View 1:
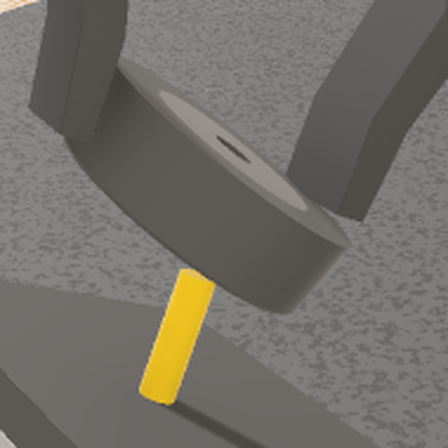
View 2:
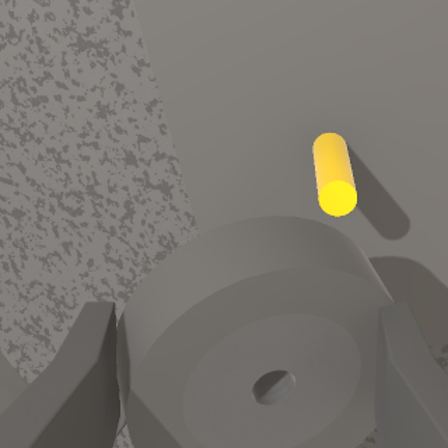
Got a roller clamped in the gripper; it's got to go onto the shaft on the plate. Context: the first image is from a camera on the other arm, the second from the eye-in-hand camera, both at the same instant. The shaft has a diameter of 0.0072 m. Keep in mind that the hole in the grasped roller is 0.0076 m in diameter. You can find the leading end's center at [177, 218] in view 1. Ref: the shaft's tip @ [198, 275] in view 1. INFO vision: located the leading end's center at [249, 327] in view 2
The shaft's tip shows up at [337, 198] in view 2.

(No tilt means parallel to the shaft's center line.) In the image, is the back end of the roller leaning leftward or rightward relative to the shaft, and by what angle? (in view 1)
Rightward, 19°
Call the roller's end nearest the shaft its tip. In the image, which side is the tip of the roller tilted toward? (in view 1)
Left
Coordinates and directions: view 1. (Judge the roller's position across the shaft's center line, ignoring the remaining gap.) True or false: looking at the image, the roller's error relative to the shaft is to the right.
False
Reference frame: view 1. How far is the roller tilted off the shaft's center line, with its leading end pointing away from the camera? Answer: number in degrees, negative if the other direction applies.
2
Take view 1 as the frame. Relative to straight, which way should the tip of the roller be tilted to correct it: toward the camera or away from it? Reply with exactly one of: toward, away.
toward
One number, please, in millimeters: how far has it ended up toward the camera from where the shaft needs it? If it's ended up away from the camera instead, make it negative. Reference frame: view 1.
+24 mm
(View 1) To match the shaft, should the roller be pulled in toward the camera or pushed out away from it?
Pushed out
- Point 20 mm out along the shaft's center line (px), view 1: [234, 175]
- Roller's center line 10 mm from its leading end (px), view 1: [215, 172]
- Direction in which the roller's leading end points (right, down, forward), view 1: [-0.61, 0.76, 0.20]
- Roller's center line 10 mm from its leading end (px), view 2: [265, 367]
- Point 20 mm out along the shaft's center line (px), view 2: [346, 250]
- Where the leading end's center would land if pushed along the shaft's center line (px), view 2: [251, 290]
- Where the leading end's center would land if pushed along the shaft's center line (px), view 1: [153, 289]
